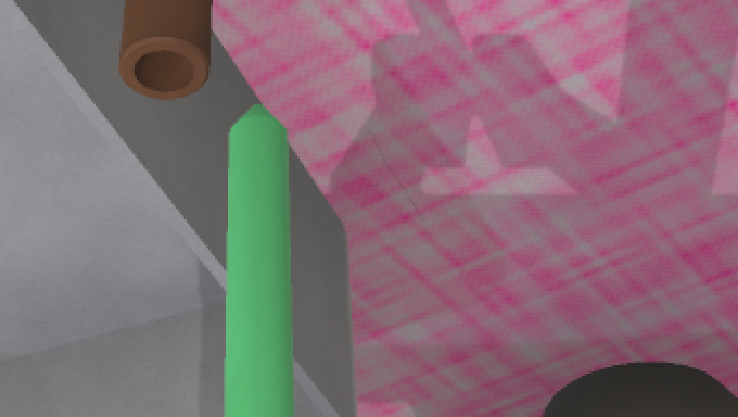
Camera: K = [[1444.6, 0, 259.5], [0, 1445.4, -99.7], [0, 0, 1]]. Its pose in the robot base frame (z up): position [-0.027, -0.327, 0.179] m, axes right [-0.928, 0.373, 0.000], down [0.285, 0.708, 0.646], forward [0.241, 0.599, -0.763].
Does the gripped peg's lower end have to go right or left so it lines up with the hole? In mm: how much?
9.9 mm left
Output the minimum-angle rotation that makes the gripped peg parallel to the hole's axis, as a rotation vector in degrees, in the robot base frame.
[0, 0, 0]
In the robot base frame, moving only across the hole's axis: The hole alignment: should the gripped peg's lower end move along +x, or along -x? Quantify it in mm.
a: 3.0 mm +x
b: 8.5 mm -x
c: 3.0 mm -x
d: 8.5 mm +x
d
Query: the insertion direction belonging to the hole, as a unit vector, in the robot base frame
[0.00, 0.00, -1.00]
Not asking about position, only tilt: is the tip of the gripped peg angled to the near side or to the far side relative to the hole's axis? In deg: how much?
0°
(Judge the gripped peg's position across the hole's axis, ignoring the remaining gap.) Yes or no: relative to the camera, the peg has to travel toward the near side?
Yes
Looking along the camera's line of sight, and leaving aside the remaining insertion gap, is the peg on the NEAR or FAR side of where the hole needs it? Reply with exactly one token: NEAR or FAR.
FAR
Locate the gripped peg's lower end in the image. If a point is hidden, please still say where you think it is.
(258, 108)
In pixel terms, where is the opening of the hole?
(164, 71)
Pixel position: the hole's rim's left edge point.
(133, 70)
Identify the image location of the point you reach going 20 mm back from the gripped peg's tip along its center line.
(258, 271)
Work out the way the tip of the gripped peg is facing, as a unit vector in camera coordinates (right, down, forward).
[0.00, -0.65, 0.76]
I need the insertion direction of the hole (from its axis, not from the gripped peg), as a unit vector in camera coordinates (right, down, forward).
[0.00, -0.65, 0.76]
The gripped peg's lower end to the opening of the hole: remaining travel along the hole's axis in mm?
3.7 mm
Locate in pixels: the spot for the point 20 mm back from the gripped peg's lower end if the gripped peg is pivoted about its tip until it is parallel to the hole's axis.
(258, 271)
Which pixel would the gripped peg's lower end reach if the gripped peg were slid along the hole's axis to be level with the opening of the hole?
(258, 82)
